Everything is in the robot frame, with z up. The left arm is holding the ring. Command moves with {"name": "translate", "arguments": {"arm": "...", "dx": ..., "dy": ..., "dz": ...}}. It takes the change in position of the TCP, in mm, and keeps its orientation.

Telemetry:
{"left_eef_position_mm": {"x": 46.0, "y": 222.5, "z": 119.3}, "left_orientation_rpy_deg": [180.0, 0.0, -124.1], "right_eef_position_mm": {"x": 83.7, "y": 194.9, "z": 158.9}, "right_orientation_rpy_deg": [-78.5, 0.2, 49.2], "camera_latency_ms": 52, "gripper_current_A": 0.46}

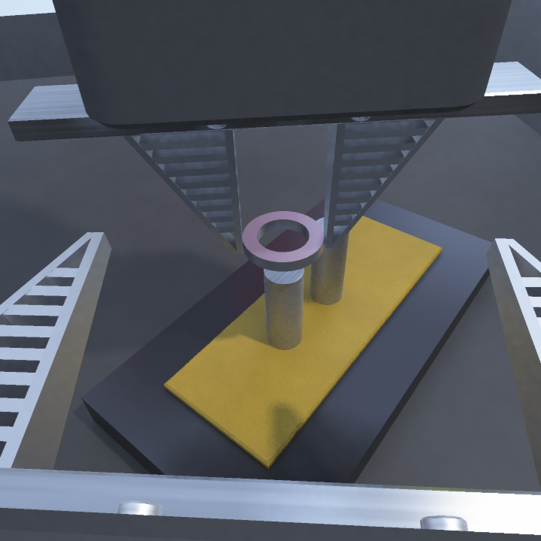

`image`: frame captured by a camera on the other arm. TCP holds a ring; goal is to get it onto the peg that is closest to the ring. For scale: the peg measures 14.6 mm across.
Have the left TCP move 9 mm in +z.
{"name": "translate", "arguments": {"arm": "left", "dx": 0.0, "dy": 0.0, "dz": 9.0}}
